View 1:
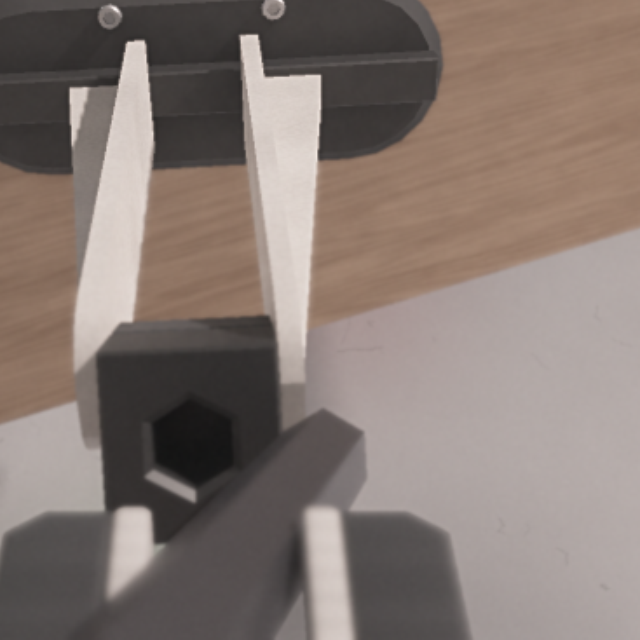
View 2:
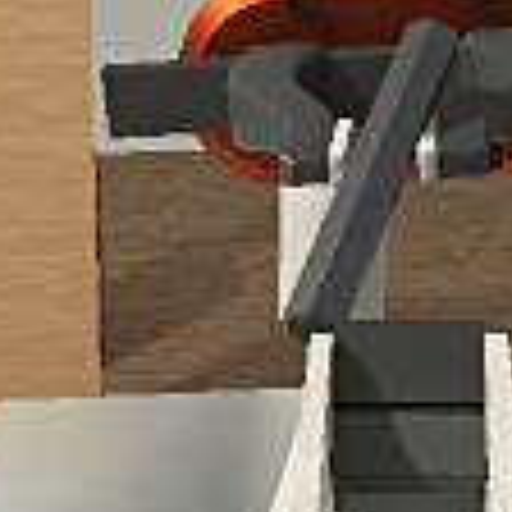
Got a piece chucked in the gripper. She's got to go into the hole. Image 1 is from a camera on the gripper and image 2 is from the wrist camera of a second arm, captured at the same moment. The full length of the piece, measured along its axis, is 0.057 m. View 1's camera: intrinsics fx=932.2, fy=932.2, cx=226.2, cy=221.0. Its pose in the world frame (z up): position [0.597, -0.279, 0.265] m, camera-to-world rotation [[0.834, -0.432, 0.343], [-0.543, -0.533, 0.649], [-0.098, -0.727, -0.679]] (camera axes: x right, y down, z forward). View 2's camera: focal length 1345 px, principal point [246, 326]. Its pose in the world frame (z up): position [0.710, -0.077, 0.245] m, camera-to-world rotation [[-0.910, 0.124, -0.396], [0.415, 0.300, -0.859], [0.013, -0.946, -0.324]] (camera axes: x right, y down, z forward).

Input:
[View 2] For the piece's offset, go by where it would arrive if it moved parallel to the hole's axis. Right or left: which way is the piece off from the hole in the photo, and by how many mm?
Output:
Left, 13.8 mm

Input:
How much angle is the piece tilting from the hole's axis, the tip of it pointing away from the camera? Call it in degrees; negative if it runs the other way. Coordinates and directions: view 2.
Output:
2

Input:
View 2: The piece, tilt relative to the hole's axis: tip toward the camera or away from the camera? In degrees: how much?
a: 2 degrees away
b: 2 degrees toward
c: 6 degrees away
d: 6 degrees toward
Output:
a

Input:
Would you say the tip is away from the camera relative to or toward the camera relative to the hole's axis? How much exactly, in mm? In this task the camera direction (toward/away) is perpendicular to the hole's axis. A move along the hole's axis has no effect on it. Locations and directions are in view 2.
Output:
away, 0.8 mm
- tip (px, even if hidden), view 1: [327, 452]
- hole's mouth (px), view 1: [192, 446]
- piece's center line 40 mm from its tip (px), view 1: [183, 634]
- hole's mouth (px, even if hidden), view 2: [408, 357]
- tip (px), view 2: [309, 331]
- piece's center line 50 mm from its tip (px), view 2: [421, 67]
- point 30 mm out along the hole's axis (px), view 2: [408, 181]
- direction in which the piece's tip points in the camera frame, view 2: [-0.37, 0.83, -0.43]
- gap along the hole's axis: 4.2 mm
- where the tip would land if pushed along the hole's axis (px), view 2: [308, 358]
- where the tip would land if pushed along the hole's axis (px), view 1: [322, 441]
